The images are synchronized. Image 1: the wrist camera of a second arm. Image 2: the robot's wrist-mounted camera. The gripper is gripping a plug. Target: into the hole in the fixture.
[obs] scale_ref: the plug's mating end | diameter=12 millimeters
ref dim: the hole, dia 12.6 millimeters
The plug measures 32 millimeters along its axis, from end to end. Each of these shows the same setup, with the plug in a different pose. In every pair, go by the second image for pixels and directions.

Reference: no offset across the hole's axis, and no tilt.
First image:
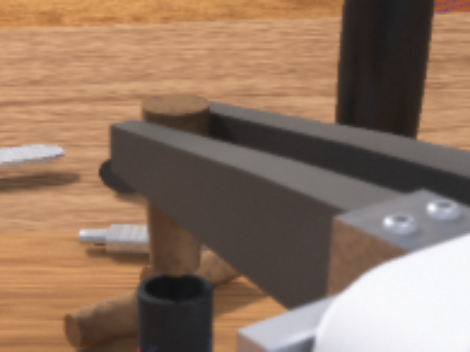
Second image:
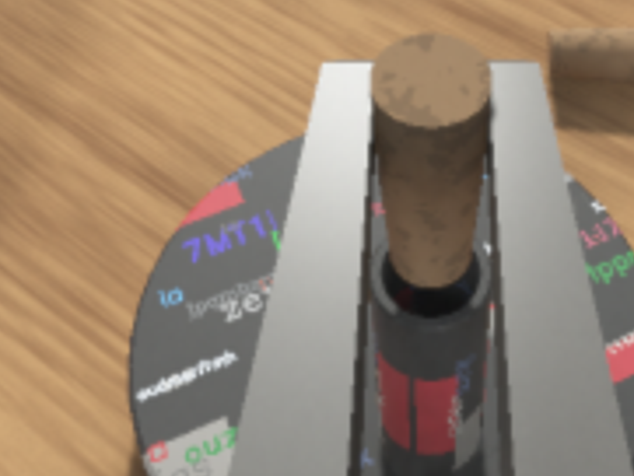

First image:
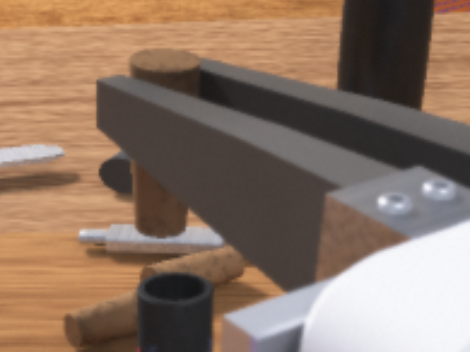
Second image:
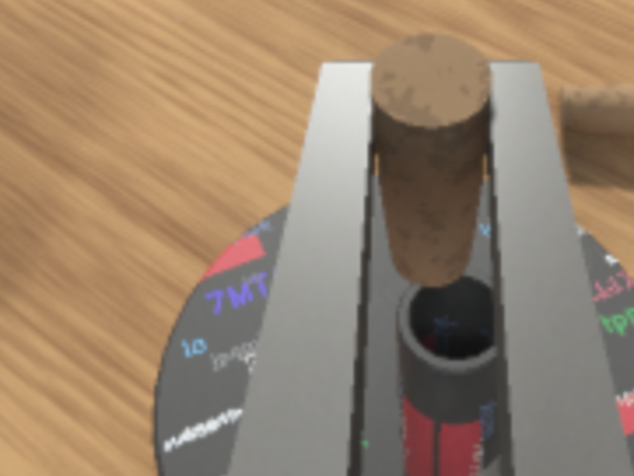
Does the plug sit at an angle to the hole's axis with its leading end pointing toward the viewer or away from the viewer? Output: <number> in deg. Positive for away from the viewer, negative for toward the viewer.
3
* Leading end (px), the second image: [430, 250]

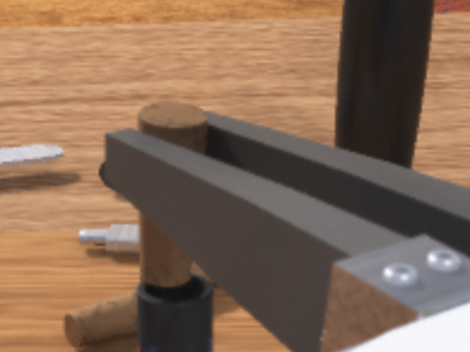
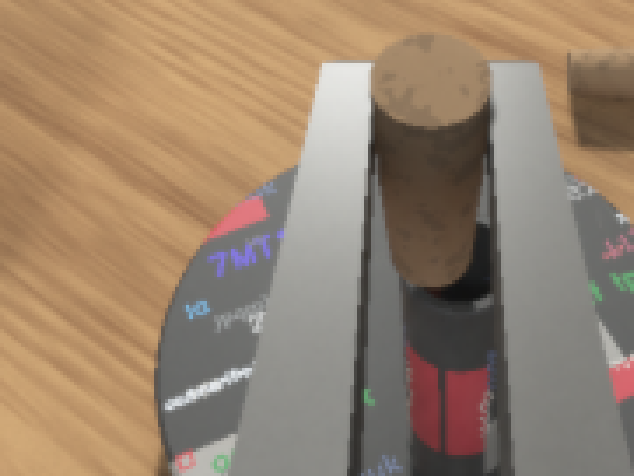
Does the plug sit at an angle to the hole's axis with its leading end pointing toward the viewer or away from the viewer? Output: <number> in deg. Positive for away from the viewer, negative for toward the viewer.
4
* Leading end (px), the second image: [430, 250]

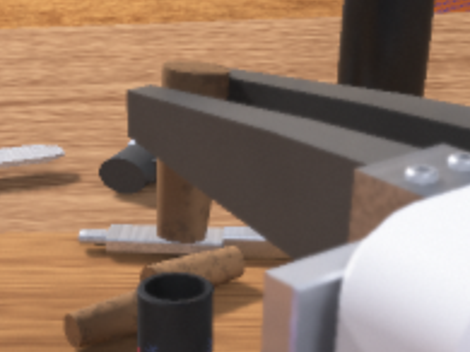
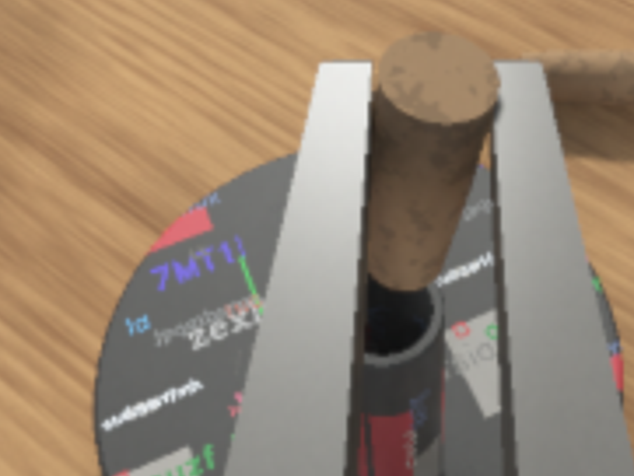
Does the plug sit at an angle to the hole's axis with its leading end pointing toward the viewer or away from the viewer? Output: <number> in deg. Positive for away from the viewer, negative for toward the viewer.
-1
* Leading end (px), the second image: [403, 254]

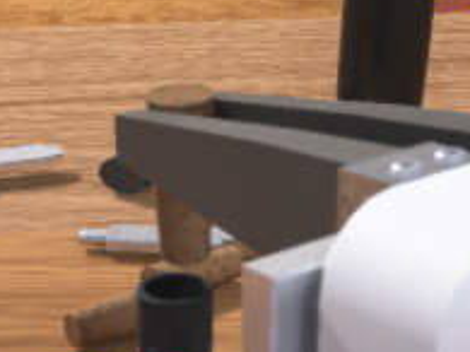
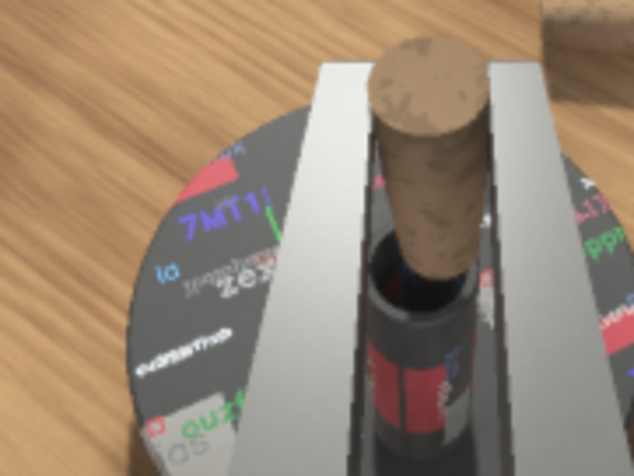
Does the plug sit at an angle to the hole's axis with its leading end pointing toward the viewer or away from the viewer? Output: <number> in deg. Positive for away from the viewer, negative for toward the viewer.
0
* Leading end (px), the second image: [440, 241]

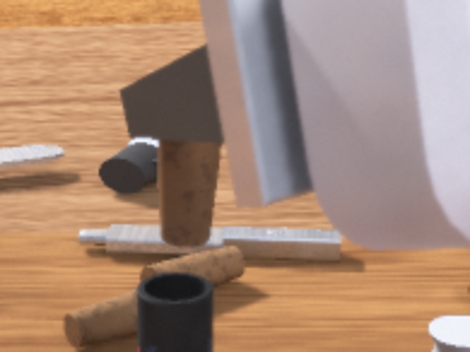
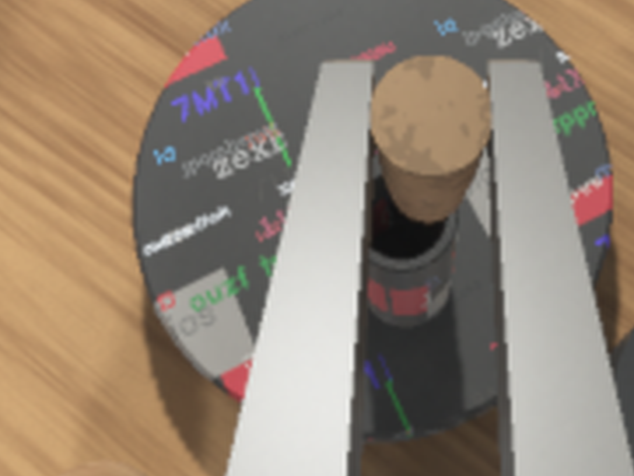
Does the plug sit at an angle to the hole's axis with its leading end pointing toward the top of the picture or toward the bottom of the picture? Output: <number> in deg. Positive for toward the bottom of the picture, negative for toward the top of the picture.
-3
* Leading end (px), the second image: [428, 182]
